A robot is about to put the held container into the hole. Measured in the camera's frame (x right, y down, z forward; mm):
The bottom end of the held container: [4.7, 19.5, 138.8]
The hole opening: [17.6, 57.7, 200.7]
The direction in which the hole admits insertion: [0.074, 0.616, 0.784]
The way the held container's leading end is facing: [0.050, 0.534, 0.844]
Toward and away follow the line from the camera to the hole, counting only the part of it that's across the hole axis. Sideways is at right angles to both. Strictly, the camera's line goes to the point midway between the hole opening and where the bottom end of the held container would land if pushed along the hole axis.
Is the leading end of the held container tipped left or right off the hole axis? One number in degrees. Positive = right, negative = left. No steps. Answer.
-1.3
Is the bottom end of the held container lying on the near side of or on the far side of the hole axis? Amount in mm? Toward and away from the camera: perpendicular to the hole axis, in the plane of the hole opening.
near side, 8.2 mm
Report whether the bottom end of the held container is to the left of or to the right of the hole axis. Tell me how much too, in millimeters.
left, 7.6 mm
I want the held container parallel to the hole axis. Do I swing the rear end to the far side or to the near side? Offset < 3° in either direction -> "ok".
far side
